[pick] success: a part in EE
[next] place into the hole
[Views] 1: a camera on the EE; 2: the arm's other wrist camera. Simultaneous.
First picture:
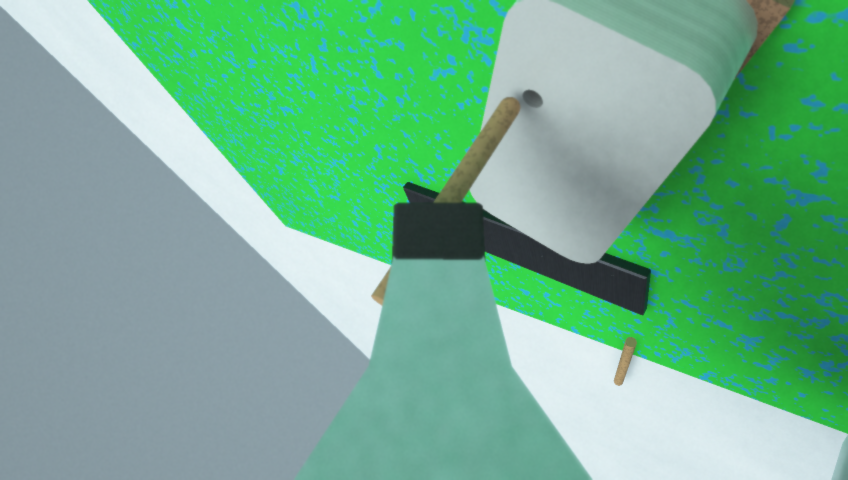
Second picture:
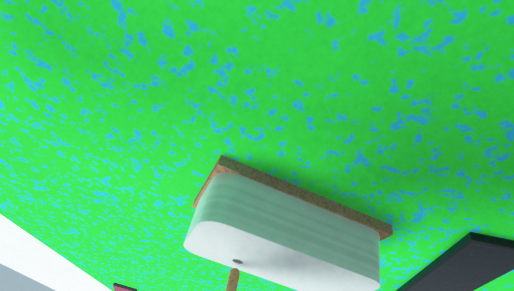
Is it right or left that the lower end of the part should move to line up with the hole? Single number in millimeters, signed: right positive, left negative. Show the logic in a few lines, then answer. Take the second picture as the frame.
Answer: Tip at (235, 268), hole at (237, 261)
Gap along the axis ≈ 1.9 mm
Pushed straight in, it lands at (236, 263)
Its miss has a component of 0.3 px left
Scale that way ≈ 2.43 px/mm
Offset = 0.3 / 2.43 = 0.1 mm
Final answer: +0.1
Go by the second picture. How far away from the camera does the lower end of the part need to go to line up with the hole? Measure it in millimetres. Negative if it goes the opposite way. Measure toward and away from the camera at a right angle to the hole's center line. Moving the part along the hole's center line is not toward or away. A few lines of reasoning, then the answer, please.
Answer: The second picture: tip at (235, 268), hole at (237, 261)
The first picture: tip at (514, 100), hole at (532, 98)
Let g be the gap along the axis, d the offset away from the second picture's camera, and s the offset to the right in the second picture
s ≈ -0.1 mm
In the second picture it looks 2.8 mm out along the axis: 0.95 g + 0.32 d = 2.8
In the first picture it looks -2.7 mm across the axis (right is positive): -0.89 d + 0.46 s = -2.7
Solving: g = 1.9 mm, d = 3.0 mm
Final answer: -3.0
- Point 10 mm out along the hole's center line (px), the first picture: (507, 133)
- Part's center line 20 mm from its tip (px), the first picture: (465, 175)
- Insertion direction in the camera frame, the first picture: [0.55, -0.75, 0.37]
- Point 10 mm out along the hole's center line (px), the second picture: (231, 286)
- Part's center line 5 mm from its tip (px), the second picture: (233, 280)
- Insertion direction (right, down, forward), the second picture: [0.20, -0.77, 0.61]
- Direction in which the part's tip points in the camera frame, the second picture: [0.16, -0.75, 0.64]
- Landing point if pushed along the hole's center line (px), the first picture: (519, 94)
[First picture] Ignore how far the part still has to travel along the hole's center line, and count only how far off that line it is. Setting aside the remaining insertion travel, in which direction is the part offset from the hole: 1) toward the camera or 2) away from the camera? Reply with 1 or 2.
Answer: 2
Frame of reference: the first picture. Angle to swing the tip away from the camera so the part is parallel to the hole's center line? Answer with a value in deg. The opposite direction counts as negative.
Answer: +1
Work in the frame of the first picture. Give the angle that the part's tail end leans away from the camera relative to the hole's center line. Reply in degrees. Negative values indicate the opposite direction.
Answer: +1
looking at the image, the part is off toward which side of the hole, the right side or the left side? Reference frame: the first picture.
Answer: the left side
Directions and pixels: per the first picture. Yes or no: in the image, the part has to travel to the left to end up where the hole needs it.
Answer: No
